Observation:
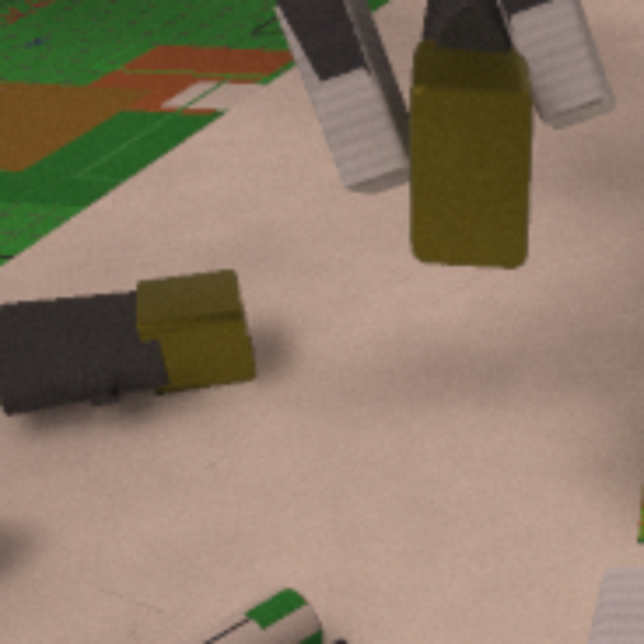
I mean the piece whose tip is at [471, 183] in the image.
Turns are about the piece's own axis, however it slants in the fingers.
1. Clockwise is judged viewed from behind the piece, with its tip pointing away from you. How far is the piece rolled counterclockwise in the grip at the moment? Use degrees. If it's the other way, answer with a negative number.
25
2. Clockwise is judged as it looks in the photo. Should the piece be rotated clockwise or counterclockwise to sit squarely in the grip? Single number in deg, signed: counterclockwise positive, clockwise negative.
25
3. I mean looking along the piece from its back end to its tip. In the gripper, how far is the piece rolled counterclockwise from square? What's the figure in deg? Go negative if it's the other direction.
25
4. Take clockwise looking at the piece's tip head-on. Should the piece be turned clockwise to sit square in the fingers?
no
